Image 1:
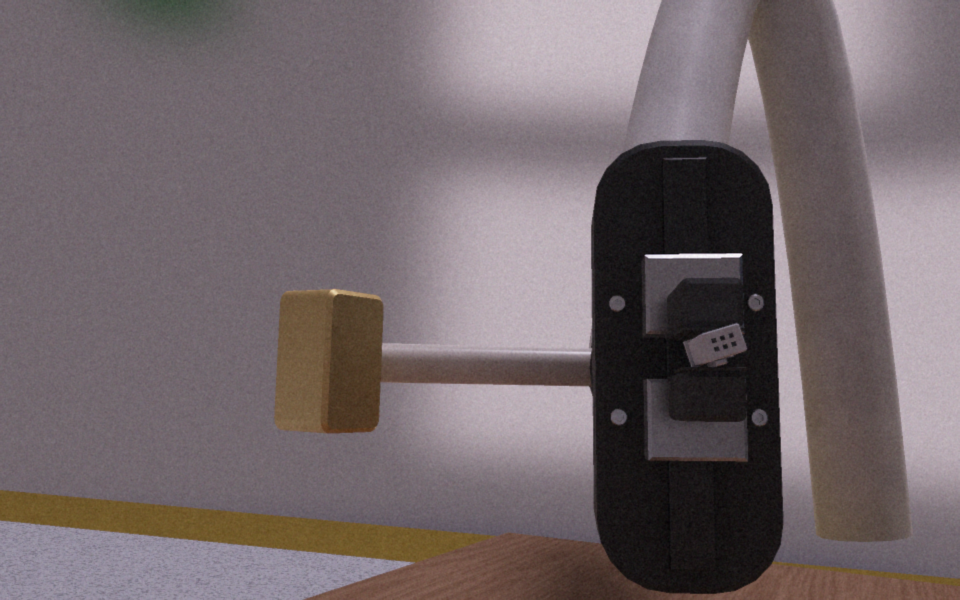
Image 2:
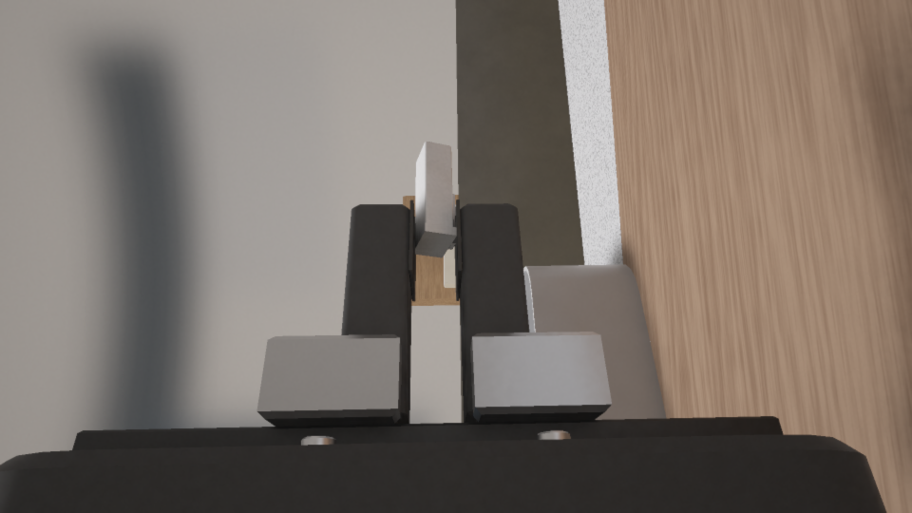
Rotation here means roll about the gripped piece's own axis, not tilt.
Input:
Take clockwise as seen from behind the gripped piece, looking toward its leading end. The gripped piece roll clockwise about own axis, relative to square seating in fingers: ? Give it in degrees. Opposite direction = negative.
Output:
16.6
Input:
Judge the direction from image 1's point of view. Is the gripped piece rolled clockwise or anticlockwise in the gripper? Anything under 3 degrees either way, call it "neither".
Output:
anticlockwise
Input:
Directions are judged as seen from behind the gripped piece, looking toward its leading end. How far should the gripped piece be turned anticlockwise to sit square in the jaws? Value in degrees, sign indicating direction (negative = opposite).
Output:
16.6
